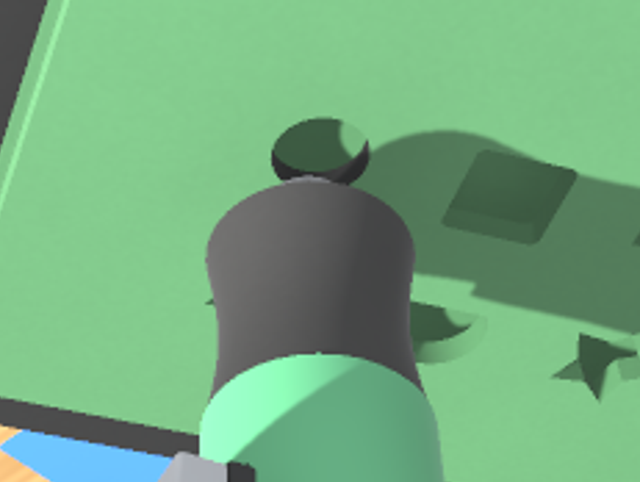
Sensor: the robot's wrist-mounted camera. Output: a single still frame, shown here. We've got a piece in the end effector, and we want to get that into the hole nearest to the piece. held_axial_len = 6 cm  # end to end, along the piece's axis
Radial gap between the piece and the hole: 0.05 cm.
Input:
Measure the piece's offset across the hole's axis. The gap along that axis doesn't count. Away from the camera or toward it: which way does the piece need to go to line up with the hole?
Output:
toward
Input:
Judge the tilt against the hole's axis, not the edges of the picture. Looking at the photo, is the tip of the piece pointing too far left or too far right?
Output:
It's pointing too far right.
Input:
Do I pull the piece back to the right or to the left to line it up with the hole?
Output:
right
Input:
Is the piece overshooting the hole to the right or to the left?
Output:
left
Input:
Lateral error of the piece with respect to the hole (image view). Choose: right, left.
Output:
Left
